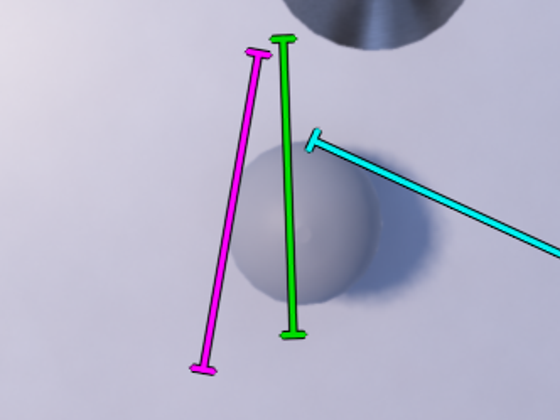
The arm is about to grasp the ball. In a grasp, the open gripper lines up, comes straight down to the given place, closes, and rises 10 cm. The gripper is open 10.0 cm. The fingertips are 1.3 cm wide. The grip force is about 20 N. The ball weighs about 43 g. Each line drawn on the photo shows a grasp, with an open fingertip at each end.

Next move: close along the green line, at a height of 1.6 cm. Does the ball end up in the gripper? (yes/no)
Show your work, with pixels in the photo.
Open fingertips: [283, 38] and [293, 334]
Way in: clear.
The fingers overlap it by 3.5 cm from their tips.
Width at the pads: 5.0 cm
Once gripped, the pads press on it head-on.
Weight: about 43 g
Center of mass: [303, 220], 0.5 cm horizontally from the middle of where it's gripped
The pads can hold that.
Answer: yes
